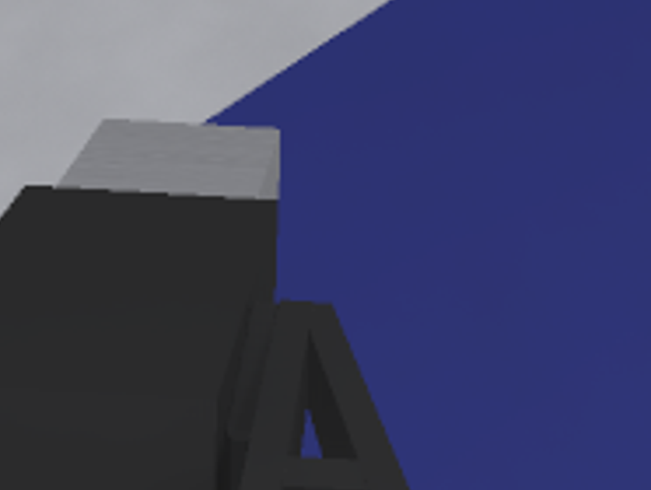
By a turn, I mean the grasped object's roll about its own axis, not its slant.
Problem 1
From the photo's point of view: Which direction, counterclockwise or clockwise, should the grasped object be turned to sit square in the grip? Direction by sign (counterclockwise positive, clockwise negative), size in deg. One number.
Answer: 0
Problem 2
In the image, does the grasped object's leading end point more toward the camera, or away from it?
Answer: away
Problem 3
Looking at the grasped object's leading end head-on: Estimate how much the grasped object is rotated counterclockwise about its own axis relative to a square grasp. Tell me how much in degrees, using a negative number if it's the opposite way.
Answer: 0
